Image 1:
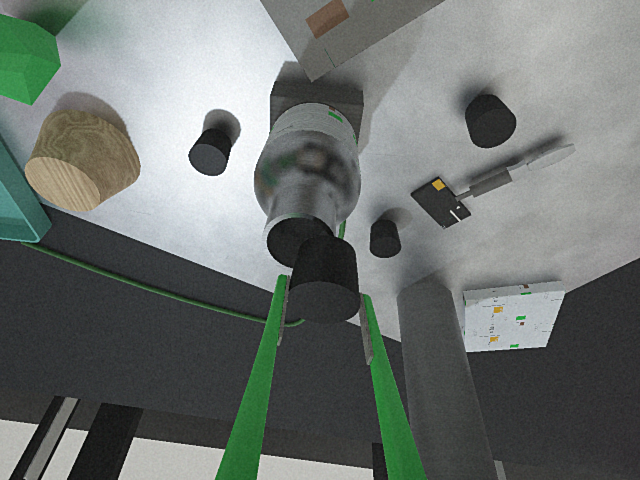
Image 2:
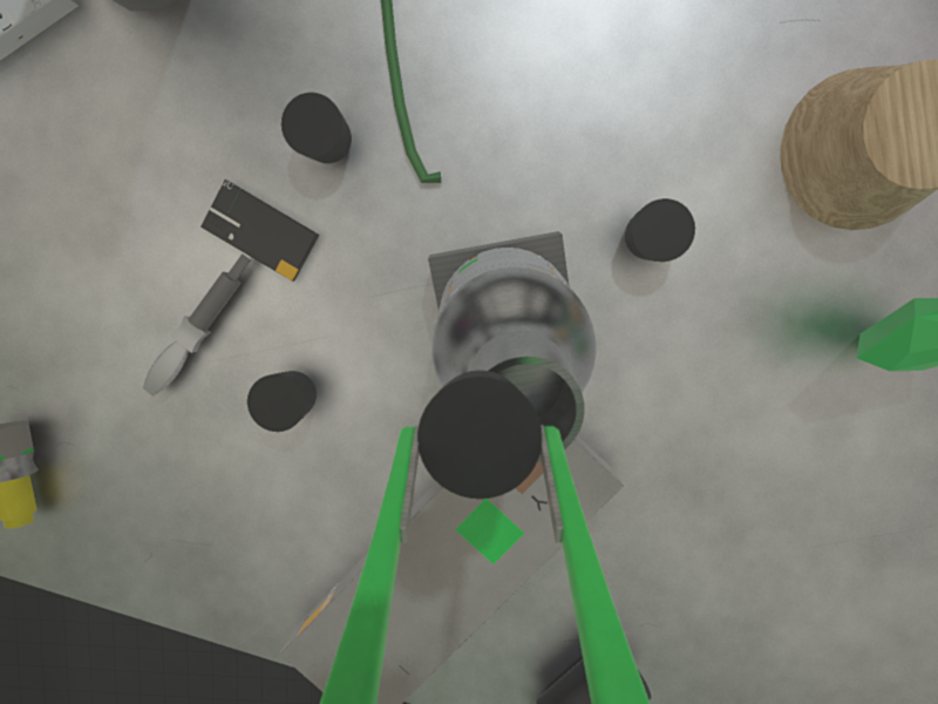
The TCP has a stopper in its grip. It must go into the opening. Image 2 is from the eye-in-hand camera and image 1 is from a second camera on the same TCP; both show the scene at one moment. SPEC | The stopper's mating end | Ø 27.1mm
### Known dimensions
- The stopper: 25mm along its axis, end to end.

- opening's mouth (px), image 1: (298, 244)
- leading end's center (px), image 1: (326, 255)
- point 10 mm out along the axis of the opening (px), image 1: (296, 259)
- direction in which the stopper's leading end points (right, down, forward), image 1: [0.08, -0.72, 0.68]
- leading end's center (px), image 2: (479, 415)
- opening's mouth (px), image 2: (526, 411)
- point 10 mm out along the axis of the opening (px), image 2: (529, 427)
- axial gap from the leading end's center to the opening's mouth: 3 mm
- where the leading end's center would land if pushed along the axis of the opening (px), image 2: (479, 411)
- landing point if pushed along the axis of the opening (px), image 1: (327, 251)

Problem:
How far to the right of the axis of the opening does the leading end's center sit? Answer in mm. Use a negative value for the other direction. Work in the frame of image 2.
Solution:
-13

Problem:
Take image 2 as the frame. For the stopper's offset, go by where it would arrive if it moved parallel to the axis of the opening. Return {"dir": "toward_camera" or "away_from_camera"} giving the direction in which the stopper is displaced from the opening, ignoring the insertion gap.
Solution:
{"dir": "toward_camera"}

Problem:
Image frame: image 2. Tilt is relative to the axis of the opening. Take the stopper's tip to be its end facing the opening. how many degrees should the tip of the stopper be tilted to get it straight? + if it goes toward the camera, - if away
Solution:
+11°

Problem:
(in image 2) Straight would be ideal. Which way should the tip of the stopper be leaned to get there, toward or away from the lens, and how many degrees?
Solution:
Toward the lens, 11°

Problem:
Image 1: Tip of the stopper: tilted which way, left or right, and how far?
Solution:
2° to the right

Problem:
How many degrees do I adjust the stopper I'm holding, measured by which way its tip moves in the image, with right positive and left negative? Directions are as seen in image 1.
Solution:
-2°

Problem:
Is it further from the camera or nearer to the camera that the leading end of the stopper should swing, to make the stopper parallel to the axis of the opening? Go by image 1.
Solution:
further

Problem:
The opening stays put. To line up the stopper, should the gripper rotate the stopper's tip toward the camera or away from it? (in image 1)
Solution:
Rotate the tip 11° away from the camera.

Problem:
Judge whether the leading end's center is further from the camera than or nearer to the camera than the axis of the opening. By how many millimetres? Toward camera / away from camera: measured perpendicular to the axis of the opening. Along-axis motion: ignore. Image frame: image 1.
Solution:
2 mm further
